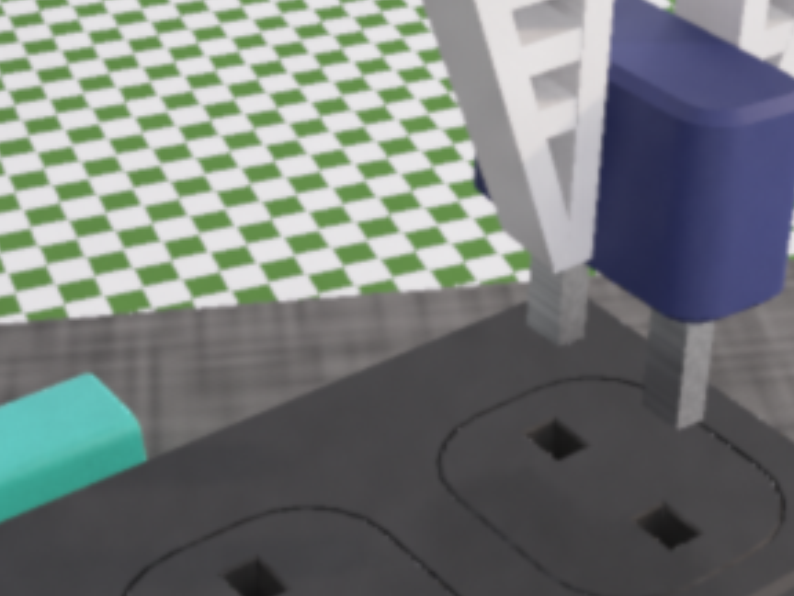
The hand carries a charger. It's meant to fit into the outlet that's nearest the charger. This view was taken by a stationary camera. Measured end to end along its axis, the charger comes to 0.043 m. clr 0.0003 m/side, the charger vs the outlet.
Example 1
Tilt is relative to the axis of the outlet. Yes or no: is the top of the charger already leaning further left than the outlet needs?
no
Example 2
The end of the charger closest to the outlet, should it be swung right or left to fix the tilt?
It should be swung right.
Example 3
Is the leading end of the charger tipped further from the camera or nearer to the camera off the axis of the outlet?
nearer
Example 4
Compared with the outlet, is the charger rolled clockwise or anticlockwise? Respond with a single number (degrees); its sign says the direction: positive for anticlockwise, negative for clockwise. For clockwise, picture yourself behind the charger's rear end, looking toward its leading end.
0.0
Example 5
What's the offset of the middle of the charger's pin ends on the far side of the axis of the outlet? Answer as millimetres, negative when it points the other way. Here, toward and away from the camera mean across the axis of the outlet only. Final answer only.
0
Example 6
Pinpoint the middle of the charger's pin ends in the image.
[611, 374]
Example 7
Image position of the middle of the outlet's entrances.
[609, 481]
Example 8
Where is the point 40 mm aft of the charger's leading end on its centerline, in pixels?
[638, 57]
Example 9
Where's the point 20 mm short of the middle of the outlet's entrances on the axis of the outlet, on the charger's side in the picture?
[612, 349]
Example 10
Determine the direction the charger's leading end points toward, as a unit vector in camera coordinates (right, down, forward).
[-0.09, 0.82, 0.57]
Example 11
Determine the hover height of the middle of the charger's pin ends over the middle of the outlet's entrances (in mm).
16 mm
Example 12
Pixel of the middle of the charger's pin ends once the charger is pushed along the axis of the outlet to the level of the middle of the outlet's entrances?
[609, 481]
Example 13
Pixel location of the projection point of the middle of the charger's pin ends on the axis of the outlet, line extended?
[612, 373]
